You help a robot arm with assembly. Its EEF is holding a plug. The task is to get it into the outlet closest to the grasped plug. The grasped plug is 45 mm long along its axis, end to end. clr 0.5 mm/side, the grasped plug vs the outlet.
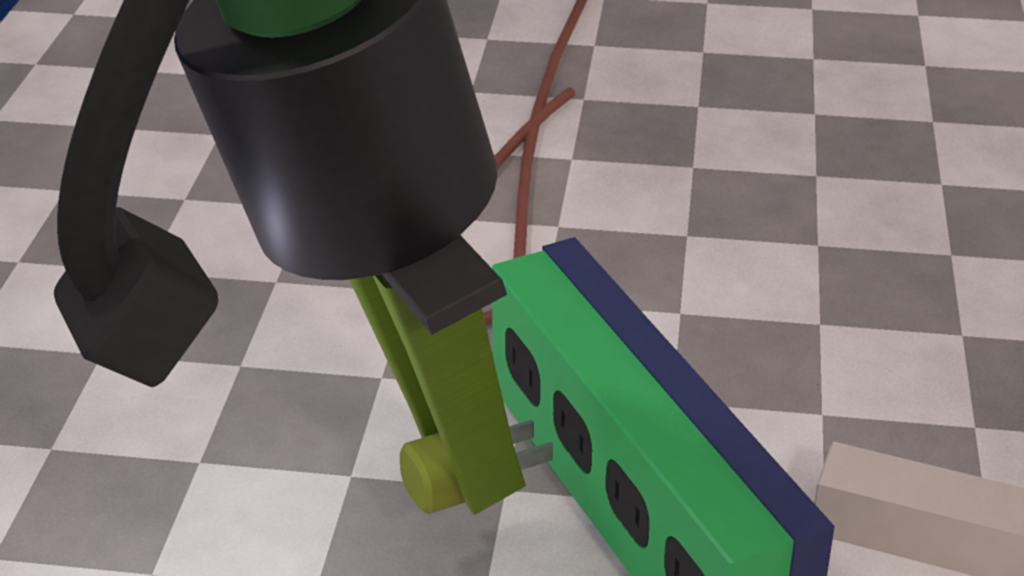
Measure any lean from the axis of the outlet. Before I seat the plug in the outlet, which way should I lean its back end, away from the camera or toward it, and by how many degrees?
Away from the camera, by 2 degrees.
